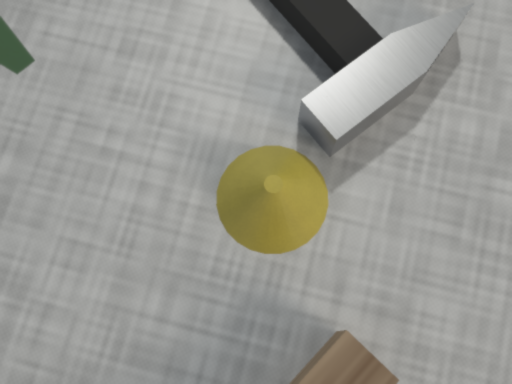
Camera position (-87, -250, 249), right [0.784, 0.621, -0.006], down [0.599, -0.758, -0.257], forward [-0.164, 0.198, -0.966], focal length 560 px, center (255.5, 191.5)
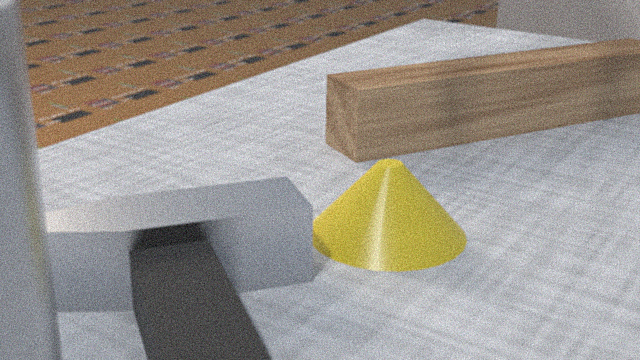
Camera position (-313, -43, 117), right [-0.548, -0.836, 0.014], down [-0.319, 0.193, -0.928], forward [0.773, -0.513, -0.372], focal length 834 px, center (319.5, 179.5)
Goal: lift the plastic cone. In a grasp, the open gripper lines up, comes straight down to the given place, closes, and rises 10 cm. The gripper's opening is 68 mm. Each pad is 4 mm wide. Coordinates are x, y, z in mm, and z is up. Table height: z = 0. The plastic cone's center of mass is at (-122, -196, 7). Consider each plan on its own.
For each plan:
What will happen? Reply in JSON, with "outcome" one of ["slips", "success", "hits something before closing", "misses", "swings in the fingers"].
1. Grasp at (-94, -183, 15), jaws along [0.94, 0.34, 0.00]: {"outcome": "hits something before closing"}
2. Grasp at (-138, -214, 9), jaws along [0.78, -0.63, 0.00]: {"outcome": "misses"}
